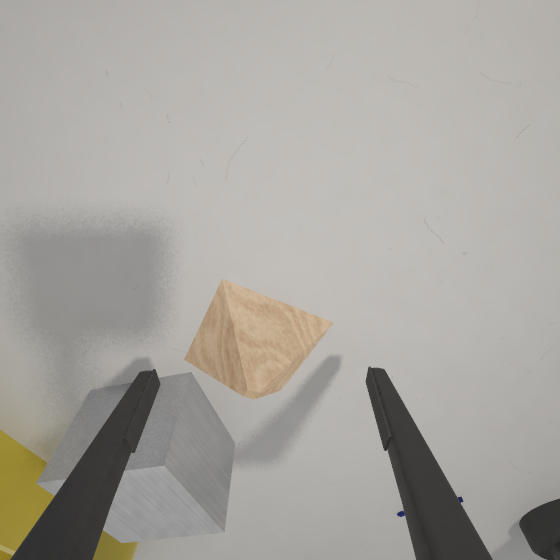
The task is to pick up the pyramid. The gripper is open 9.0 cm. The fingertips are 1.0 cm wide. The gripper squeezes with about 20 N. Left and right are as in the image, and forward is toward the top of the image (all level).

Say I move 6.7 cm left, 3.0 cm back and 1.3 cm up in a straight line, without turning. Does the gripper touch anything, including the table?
No
